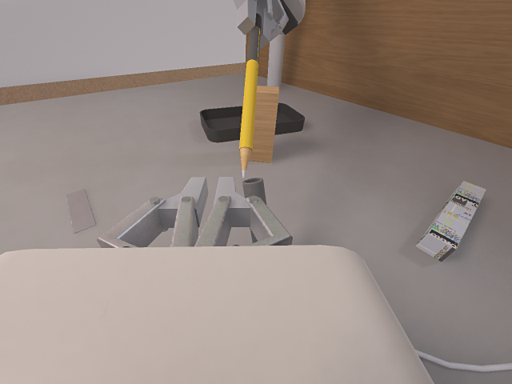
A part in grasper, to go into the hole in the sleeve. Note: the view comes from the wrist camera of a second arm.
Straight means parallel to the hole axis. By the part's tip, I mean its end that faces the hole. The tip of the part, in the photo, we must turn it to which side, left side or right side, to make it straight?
right

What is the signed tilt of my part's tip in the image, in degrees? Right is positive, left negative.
-13°

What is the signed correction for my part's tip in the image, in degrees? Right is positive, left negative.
13°

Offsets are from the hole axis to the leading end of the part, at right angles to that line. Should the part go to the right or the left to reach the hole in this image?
The right

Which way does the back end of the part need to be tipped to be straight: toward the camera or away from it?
The back end needs to be tipped toward the camera.

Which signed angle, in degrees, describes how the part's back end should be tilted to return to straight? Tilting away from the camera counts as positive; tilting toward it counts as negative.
-31°

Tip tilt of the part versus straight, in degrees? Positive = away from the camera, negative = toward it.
-31°
